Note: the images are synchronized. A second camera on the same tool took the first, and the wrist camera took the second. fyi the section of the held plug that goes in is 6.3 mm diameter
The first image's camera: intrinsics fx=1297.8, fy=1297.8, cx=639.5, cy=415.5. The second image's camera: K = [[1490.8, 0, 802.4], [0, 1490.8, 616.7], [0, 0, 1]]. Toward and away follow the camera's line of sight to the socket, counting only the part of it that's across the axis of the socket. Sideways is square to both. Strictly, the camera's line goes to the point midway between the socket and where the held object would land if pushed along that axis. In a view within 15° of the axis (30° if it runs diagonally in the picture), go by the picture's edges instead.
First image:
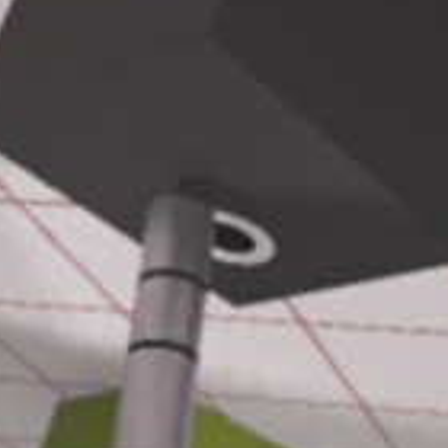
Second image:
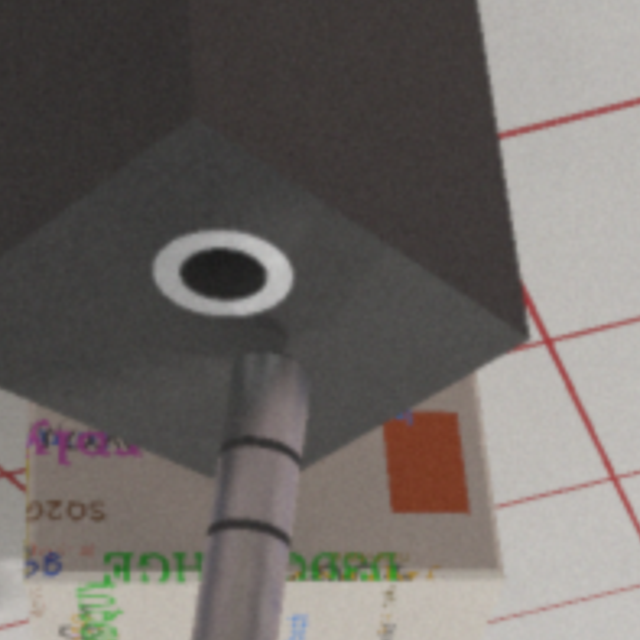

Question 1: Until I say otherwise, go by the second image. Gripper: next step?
Swing the held plug's tail end 9° right and 3° to the near side, pivoting on its tip. Shift the held plug 3.4 mm left and 8.7 mm to the near side. Then slide it straight in.
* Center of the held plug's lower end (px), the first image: [183, 206]
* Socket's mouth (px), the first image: [225, 237]
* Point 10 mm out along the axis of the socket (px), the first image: [199, 319]
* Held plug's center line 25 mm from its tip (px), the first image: [152, 438]
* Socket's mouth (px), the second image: [224, 274]
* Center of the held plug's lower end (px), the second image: [273, 364]
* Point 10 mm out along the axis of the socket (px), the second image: [229, 377]
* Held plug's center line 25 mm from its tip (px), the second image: [235, 633]
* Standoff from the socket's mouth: 2.3 mm
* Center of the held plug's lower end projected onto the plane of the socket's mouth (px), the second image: [271, 342]
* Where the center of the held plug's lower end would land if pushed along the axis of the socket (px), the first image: [190, 186]
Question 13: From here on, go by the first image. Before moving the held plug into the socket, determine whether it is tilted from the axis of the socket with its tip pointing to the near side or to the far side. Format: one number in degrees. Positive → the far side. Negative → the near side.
5
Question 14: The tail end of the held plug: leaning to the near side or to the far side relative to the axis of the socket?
Near side
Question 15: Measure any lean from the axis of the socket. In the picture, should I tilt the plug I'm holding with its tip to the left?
No
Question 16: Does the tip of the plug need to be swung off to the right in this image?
Yes.
